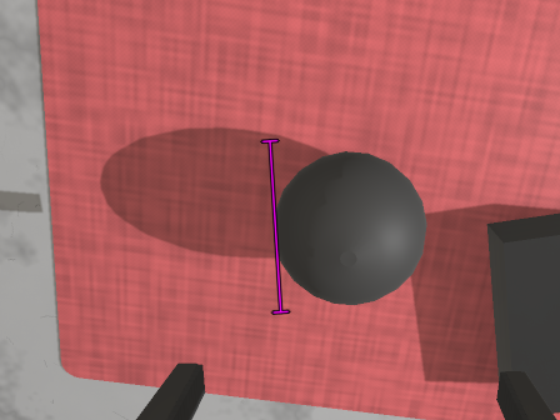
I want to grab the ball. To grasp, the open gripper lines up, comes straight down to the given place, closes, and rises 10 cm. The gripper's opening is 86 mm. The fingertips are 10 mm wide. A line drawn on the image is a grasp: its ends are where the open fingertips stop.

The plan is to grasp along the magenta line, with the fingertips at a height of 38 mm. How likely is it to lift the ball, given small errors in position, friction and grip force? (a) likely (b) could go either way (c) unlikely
c
